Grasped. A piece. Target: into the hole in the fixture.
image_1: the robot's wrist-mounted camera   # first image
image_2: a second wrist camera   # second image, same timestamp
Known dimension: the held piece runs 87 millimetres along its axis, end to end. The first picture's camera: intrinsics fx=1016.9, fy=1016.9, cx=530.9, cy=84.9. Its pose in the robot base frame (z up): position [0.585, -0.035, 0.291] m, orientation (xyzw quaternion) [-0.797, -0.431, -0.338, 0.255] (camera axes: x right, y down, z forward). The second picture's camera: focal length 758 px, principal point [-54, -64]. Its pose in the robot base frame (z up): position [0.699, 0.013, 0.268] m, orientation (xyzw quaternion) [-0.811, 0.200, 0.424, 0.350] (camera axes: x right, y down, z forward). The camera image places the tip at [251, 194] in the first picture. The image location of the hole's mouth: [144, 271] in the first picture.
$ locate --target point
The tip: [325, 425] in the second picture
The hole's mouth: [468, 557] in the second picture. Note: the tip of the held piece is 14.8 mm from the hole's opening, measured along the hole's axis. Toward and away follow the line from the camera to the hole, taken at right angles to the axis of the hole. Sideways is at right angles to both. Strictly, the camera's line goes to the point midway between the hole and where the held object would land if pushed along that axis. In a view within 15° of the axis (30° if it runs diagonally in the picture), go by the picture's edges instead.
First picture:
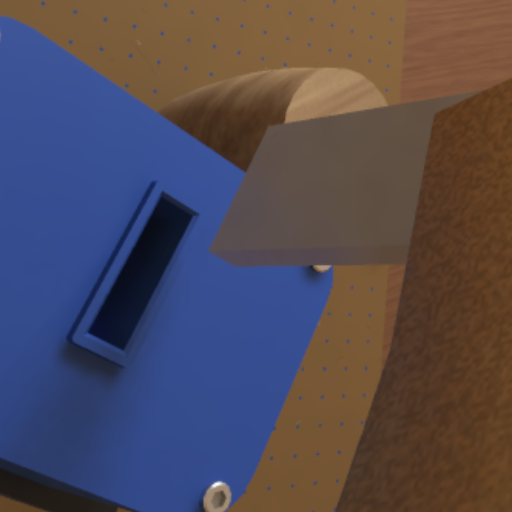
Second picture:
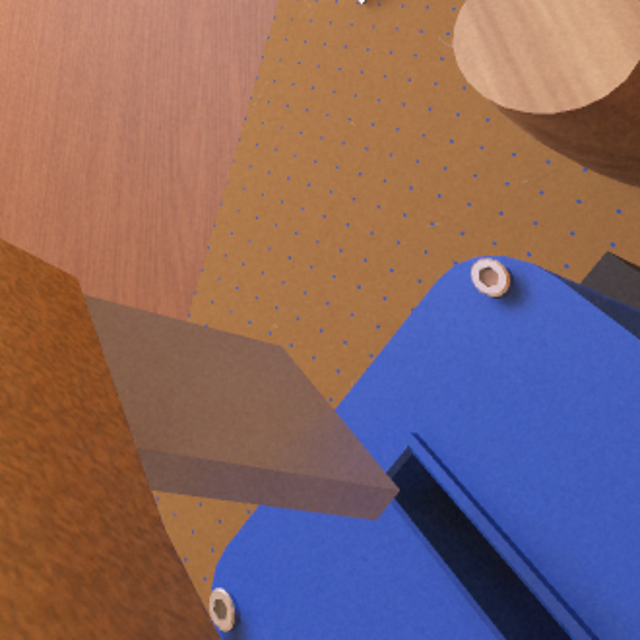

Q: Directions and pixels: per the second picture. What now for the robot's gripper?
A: Move the piece 11.5 mm down in the image and 8.1 mm toward the camera. Then guide it straight in.

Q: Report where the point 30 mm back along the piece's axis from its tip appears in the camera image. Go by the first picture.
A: [381, 182]

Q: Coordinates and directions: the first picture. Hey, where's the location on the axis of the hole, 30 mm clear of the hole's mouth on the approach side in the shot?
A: [260, 272]

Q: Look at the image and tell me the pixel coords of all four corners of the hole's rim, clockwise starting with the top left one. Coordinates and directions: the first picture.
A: [163, 196], [195, 216], [125, 351], [89, 333]

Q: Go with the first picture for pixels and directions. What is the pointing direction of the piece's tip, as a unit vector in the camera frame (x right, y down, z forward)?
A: [-0.75, 0.12, 0.65]

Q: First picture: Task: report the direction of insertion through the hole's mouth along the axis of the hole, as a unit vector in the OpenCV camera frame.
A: [-0.76, 0.11, 0.64]

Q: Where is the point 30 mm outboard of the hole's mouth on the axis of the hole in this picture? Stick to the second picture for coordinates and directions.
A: [317, 537]

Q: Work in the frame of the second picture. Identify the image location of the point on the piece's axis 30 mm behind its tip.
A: [164, 392]

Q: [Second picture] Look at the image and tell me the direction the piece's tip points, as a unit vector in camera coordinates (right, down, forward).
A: [0.84, 0.38, 0.39]

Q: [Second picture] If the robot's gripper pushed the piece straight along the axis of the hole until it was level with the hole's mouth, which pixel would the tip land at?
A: [391, 440]

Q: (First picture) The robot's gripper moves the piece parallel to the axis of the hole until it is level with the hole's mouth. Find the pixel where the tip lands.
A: [197, 199]

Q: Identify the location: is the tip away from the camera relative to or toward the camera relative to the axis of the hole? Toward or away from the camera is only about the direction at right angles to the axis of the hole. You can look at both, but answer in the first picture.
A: away

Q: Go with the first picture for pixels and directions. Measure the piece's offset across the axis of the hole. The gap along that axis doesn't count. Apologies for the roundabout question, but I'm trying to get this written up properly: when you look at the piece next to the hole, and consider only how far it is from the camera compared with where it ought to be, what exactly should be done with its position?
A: Move it closer to the camera
